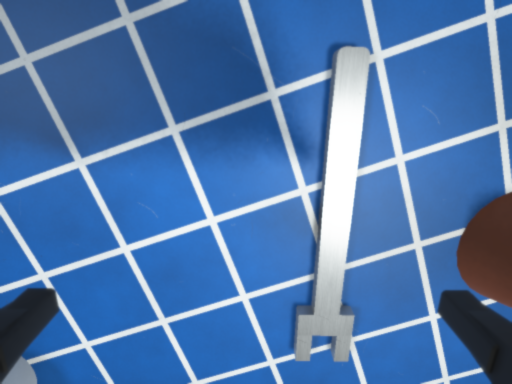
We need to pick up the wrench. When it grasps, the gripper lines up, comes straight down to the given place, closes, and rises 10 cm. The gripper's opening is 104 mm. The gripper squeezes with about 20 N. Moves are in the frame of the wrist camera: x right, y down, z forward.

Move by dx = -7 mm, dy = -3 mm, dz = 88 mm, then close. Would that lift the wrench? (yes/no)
no

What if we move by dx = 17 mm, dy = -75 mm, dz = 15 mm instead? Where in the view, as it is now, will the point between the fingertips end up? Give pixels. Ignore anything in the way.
(303, 49)
